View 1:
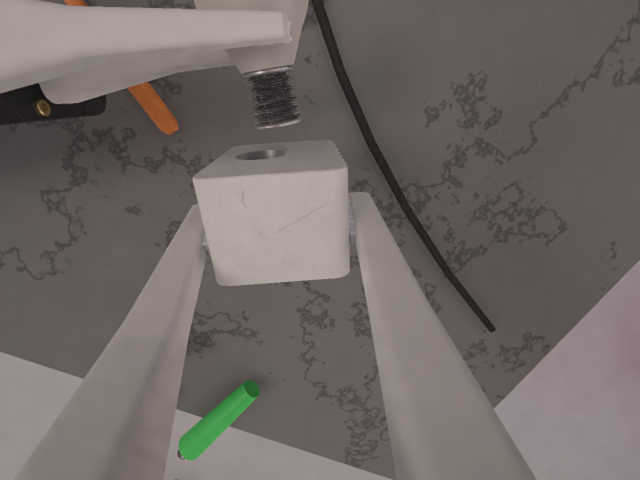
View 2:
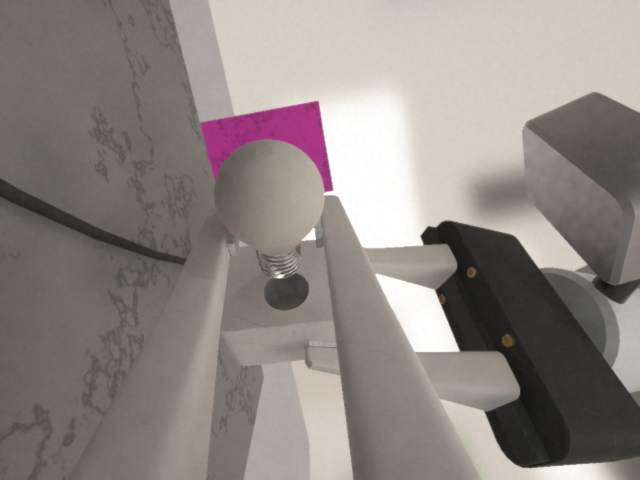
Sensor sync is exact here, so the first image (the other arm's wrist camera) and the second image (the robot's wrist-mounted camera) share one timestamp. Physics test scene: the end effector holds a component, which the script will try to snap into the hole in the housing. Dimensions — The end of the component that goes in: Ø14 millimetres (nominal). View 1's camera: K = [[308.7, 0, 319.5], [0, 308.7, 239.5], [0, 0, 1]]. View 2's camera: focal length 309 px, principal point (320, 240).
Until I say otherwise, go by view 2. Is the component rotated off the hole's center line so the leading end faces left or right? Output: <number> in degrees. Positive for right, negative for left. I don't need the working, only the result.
-2
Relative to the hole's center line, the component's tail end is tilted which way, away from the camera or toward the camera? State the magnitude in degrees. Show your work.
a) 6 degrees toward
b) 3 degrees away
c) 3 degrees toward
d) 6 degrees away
If it were straight, the component would be seen about 40° from end-on
It's seen about 34° from end-on
Its tail end leans 40 - 34 = 6° toward the camera, so its leading end points away from the camera
Final answer: a
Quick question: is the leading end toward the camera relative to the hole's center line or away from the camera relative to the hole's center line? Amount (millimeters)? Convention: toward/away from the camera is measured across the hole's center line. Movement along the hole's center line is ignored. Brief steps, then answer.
View 2: leading end at (280, 262), hole at (286, 290)
View 1: leading end at (279, 124), hole at (261, 154)
Let g be the gap along the axis, d the offset away from view 2's camera, and s the offset to the right in view 2
s ≈ 0.0 mm
In view 2 it looks 9.5 mm out along the axis: 0.57 g + 0.82 d = 9.5
In view 1 it looks 7.9 mm out along the axis: 0.99 g - 0.16 s = 7.9
Solving: g = 8.0 mm, d = 6.0 mm
Final answer: Away, 6.0 mm
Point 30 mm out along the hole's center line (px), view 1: (245, 33)
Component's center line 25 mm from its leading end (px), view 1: (257, 19)
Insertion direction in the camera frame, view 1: [0.06, 0.90, 0.43]
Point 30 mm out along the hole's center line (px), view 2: (272, 227)
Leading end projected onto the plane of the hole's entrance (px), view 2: (283, 276)
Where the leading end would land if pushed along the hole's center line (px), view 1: (282, 152)
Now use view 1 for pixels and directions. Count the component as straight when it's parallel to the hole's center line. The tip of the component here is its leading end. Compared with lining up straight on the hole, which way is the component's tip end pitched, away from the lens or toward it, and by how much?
Away from the lens, 3°
